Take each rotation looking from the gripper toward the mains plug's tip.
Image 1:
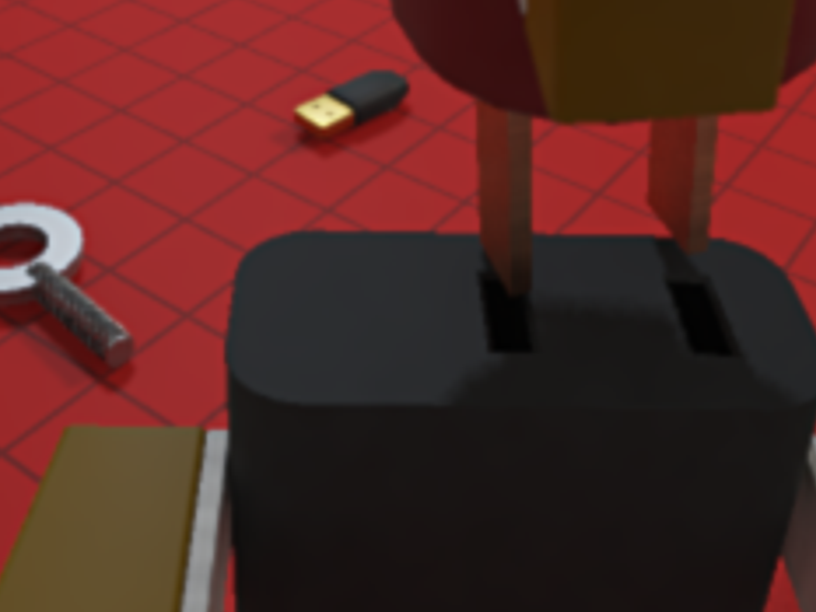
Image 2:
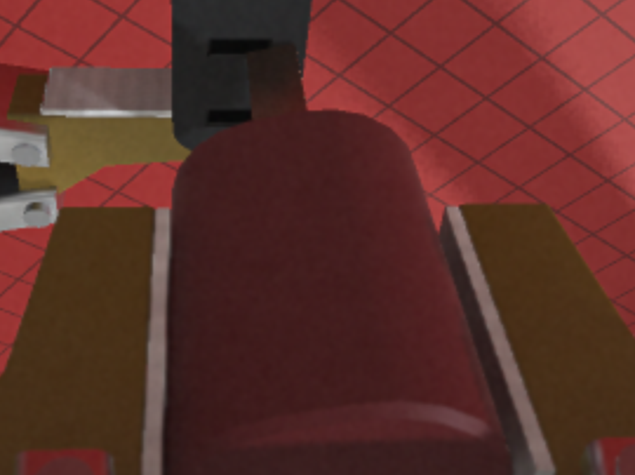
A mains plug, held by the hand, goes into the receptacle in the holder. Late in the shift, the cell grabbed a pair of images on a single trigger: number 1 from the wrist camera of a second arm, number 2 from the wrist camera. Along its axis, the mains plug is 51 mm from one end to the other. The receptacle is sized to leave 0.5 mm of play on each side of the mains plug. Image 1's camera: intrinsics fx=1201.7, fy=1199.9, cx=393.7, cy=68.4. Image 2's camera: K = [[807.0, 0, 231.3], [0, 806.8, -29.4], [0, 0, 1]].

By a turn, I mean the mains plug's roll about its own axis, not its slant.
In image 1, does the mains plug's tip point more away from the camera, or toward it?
Away
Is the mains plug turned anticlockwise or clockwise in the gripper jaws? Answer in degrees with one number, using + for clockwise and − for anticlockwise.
-14.0
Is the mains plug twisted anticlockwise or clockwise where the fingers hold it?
Anticlockwise
